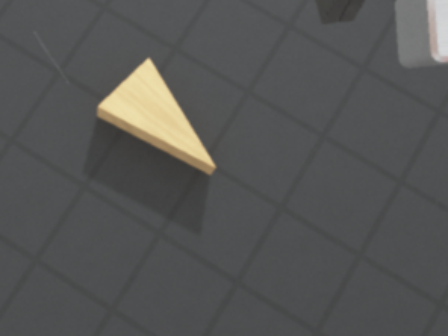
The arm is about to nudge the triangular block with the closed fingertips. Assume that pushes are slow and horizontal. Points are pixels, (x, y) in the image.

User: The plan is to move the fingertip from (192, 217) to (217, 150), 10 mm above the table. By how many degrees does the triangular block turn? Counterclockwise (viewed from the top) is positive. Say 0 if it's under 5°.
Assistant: 28
